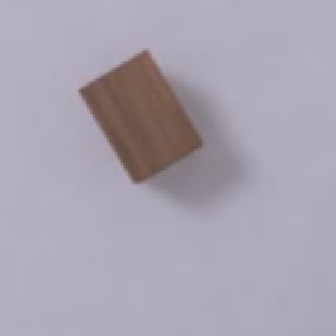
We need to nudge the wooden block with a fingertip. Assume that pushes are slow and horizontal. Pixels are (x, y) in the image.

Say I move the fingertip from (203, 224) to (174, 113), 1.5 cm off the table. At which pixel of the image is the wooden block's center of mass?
(144, 120)

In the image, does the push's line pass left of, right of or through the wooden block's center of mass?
Right of it

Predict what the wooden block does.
It slides, and turns counterclockwise by about 35° (seen from above).
